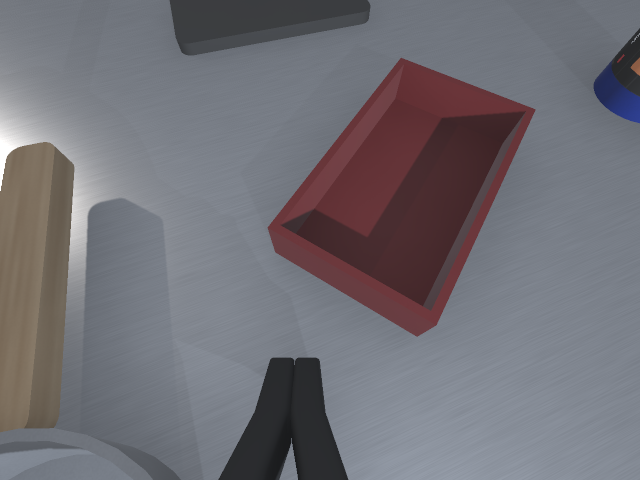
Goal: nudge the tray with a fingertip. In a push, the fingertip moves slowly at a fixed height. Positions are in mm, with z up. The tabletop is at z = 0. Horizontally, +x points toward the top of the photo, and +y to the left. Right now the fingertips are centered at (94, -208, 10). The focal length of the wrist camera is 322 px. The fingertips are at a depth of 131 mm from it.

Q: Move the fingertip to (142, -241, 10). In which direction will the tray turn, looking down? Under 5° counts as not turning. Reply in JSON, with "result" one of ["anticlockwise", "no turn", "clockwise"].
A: {"result": "no turn"}
